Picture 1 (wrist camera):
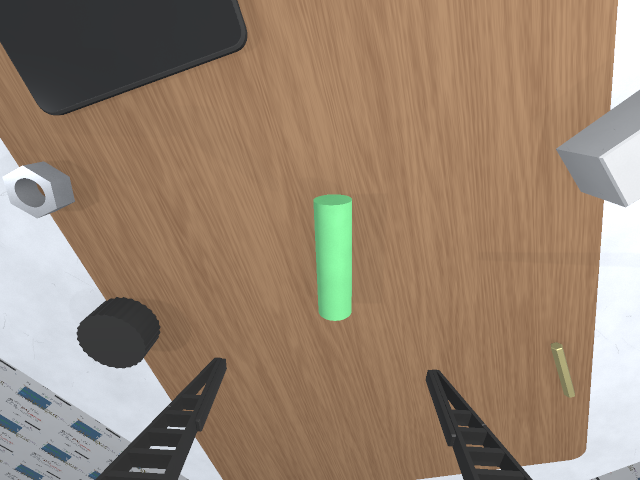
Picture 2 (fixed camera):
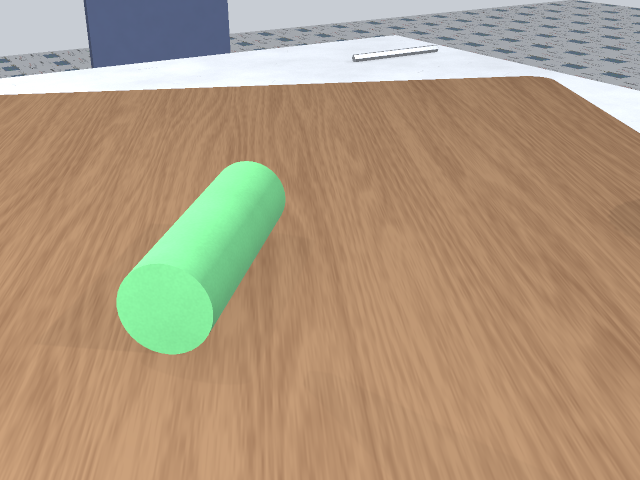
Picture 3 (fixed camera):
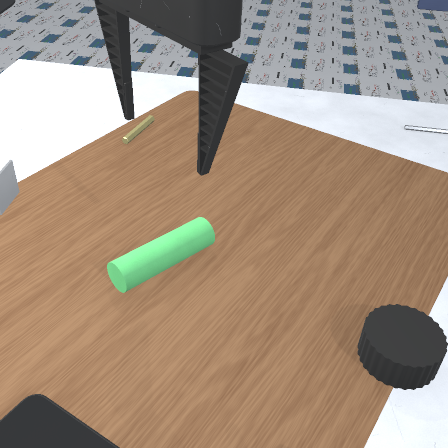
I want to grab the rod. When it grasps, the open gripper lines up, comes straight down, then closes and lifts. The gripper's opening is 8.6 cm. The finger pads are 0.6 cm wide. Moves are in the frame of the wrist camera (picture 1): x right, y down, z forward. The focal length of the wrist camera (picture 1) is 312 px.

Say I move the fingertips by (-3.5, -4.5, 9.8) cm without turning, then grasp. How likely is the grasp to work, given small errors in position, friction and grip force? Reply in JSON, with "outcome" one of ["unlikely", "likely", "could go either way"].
{"outcome": "unlikely"}
